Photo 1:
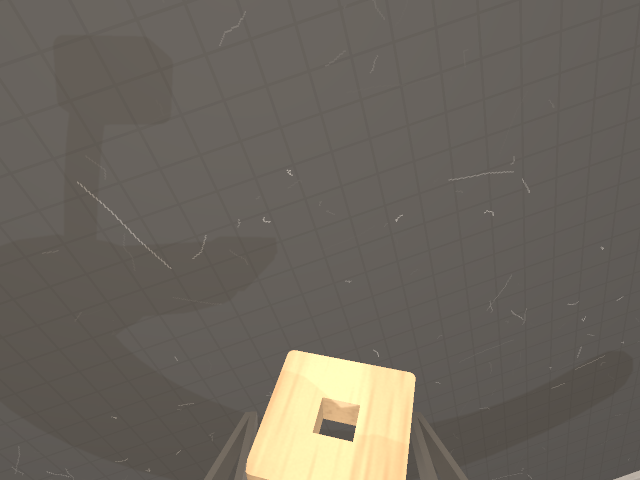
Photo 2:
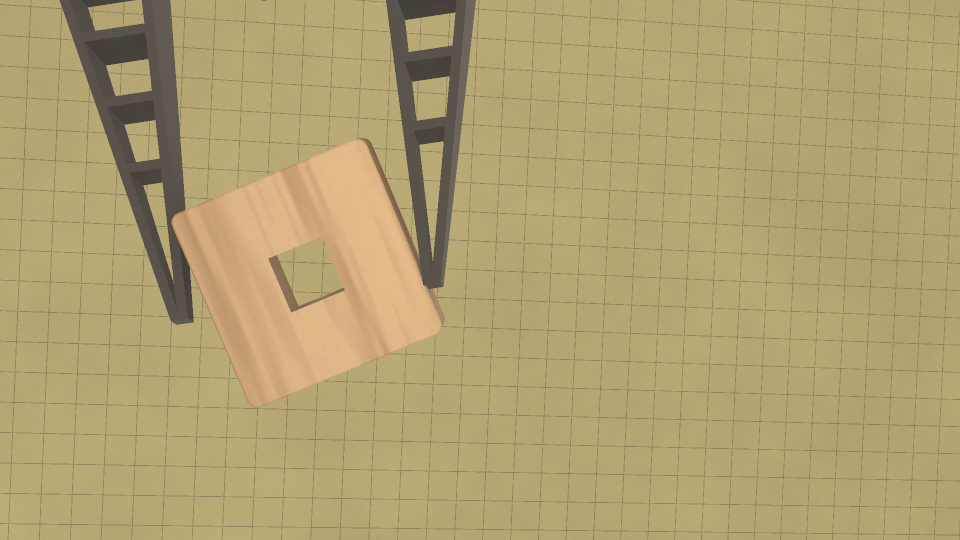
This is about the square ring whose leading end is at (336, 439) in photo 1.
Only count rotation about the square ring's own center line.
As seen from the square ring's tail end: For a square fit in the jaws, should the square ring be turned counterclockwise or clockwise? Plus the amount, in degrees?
Counterclockwise, 14.3°
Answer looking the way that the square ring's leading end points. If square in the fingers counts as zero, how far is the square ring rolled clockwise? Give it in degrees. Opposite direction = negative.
14.3
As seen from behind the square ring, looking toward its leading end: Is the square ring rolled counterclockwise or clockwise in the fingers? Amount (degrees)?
Clockwise, 14.3°
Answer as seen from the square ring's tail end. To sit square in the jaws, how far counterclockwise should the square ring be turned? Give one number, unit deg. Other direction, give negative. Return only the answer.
14.3
